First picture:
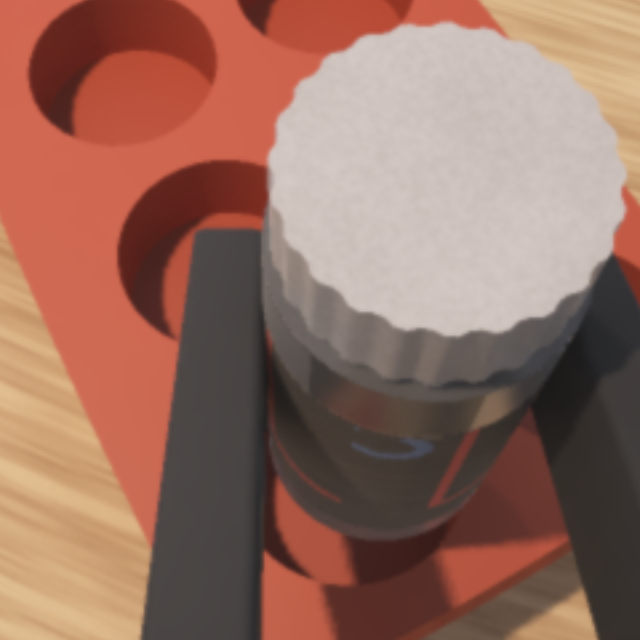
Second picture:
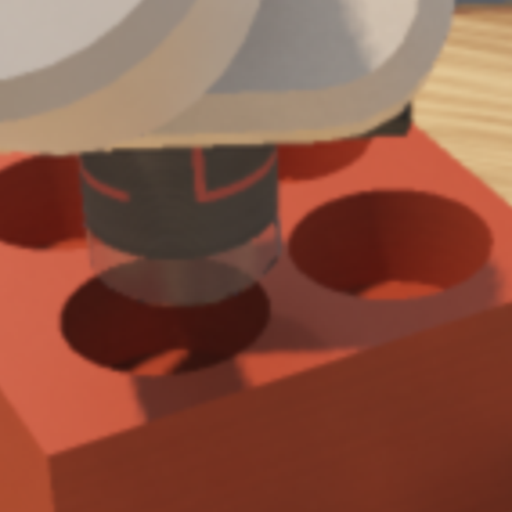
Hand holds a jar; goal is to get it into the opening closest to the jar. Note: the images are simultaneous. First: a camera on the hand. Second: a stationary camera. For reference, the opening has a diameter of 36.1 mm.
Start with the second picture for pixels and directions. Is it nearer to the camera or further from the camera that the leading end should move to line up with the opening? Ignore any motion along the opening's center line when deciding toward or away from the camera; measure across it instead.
nearer

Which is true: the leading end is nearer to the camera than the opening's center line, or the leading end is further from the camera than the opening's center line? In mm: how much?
further, 2.7 mm

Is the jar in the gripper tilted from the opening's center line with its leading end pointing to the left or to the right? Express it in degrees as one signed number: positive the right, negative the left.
0

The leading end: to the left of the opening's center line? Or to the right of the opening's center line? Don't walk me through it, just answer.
right
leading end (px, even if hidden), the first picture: (379, 437)
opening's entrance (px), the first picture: (349, 472)
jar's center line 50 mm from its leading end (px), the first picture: (414, 308)
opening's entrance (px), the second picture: (164, 313)
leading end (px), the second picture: (185, 258)
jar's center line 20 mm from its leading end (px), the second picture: (177, 156)
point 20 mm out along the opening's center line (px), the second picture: (156, 213)
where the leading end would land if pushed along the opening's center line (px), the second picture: (189, 302)
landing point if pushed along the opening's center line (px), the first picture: (375, 453)

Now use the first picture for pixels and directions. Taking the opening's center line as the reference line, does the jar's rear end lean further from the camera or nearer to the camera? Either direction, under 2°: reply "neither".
neither
